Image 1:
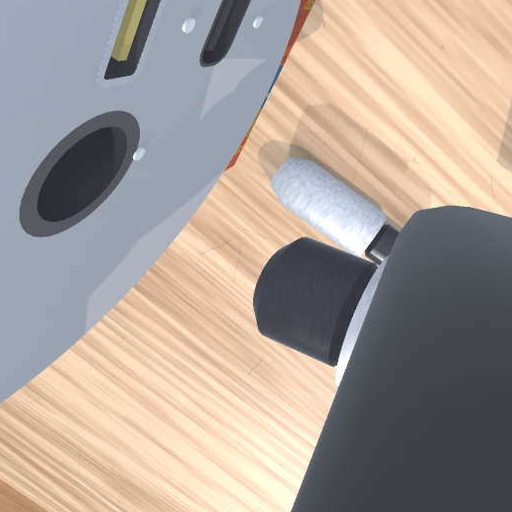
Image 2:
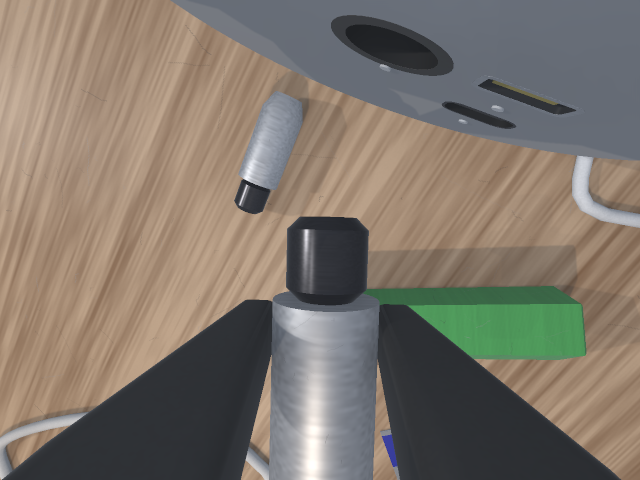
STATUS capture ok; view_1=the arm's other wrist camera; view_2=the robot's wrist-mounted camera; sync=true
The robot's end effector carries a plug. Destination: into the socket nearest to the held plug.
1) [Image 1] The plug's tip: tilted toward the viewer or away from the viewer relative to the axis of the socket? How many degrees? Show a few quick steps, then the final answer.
If it were straight, the plug would be seen about 87° from end-on
It's seen about 66° from end-on
Its tail end leans 87 - 66 = 21° toward the viewer, so its tip points away from the viewer
Final answer: Away, 21 deg

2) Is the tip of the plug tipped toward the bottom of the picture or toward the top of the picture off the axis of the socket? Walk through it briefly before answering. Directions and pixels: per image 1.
Tip at [275, 280]
10 mm back along its center line: [341, 308]
If it were straight, that would be at [338, 320]
The difference has a component of 11.2 px toward the top of the picture
At about 7.83 px/mm, that's 11.2 / 7.83 = 1.4 mm
Its tail end leans asin(1.4 / 10) = 8° that way, so its tip points toward the bottom of the picture
Final answer: Down

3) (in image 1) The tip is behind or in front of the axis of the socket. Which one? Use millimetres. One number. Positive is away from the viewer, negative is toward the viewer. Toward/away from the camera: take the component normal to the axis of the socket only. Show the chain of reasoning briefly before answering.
Image 1: tip at [275, 280], socket at [85, 174]
Image 2: tip at [328, 217], socket at [390, 48]
Let g be the gap along the axis, d the offset away from image 1's camera, and s the offset downward in image 1
s ≈ -1.2 mm
In image 1 it looks 24.8 mm out along the axis: 0.91 g + 0.42 d = 24.8
In image 2 it looks 0.1 mm across the axis (right is positive): -0.6 d - 0.8 s = 0.1
Solving: g = 26.6 mm, d = 1.4 mm
Final answer: +1.4
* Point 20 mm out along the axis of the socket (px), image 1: [224, 260]
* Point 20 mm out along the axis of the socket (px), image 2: [341, 180]
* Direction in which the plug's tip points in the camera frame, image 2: [0.03, -1.00, -0.05]
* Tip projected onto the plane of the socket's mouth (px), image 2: [390, 52]
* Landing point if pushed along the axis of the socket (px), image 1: [97, 169]

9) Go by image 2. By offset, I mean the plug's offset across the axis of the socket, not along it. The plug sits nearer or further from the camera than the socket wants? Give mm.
Further, 1.9 mm.

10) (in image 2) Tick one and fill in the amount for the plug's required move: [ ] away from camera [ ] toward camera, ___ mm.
Toward camera, 1.9 mm

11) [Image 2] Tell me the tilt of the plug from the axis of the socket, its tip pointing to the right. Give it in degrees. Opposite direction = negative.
-19

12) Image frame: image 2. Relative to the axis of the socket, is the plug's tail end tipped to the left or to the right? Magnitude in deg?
Right, 19 deg
